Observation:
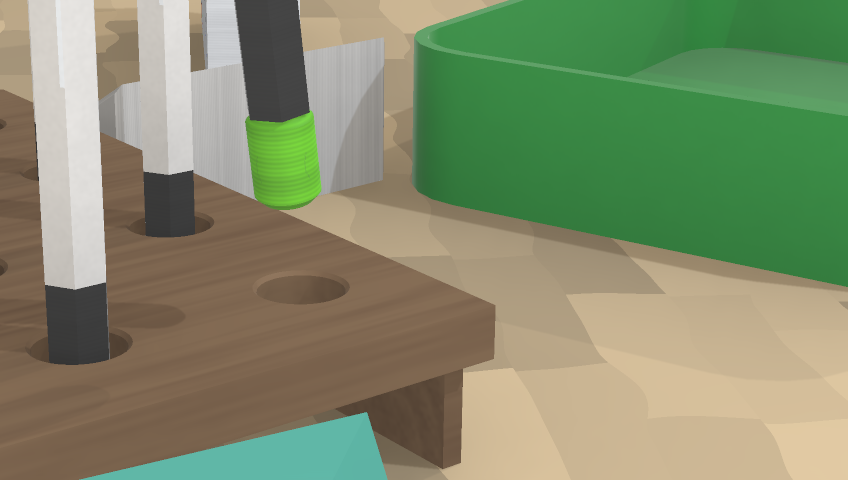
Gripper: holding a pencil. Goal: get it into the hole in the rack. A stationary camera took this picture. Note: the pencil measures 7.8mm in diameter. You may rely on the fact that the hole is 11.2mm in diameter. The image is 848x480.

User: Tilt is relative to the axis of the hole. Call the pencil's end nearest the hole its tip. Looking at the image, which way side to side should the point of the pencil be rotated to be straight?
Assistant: Left
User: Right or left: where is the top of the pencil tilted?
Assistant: left
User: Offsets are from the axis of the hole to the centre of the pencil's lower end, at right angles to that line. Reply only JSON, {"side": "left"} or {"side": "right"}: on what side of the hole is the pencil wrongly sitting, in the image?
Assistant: {"side": "left"}
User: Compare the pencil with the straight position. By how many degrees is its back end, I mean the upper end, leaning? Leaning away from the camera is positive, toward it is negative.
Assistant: -6.9°
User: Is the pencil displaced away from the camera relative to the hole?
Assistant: No
